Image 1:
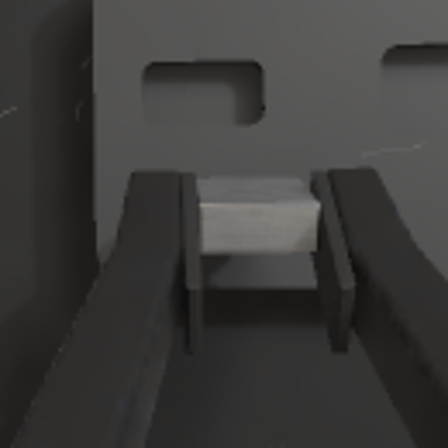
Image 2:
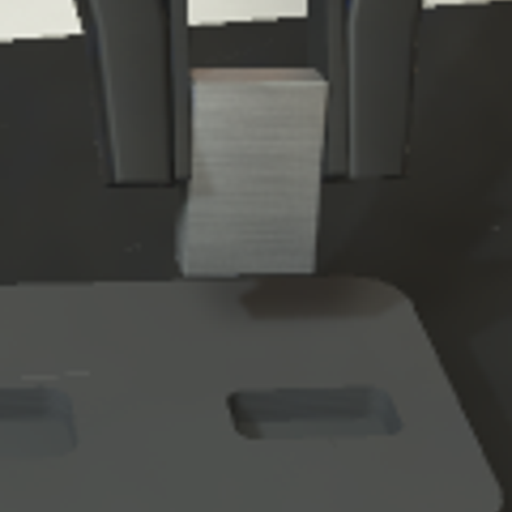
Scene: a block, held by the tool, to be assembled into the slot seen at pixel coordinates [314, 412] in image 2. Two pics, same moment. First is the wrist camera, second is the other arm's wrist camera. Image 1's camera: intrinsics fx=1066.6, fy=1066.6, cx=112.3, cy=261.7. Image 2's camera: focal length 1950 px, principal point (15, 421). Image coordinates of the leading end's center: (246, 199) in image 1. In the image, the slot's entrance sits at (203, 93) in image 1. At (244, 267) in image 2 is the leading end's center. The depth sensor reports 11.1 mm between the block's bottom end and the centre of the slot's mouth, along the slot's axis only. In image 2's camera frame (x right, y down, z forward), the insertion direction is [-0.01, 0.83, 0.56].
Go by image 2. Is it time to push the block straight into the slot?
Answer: No. Tilt the block's back end 8 degrees nearer to the camera, pivoting on its leading end. Shift the block 11 mm to the right and 17 mm nearer to the camera. Then push it straight in.

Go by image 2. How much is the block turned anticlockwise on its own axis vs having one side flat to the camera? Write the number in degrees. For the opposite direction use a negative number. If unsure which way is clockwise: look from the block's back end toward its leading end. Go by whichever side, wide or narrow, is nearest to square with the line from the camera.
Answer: 12
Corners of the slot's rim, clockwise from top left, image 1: (141, 62), (264, 59), (264, 124), (142, 126)
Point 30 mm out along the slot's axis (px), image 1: (210, 76)
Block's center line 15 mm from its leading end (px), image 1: (253, 214)
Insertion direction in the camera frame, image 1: [0.05, -0.07, 1.00]
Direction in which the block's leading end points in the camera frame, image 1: [0.05, -0.22, 0.97]
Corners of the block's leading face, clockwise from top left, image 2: (179, 260), (300, 257), (311, 274), (186, 277)
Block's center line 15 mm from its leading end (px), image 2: (251, 159)
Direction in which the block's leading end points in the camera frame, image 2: [-0.01, 0.90, 0.43]
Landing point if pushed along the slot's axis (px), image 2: (238, 337)
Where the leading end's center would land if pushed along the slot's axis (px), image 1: (241, 198)

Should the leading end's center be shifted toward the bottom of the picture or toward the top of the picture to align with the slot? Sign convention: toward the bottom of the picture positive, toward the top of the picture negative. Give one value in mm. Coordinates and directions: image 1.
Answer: -19
